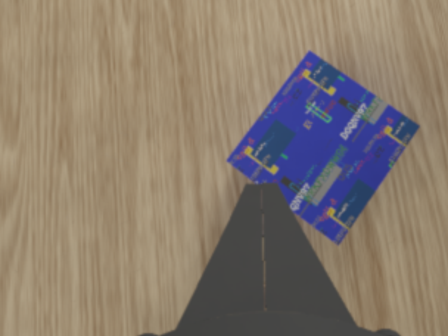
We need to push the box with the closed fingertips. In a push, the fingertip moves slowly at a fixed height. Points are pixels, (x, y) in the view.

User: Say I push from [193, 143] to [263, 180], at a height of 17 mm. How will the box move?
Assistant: It slides, and turns counterclockwise by about 25° (seen from above).
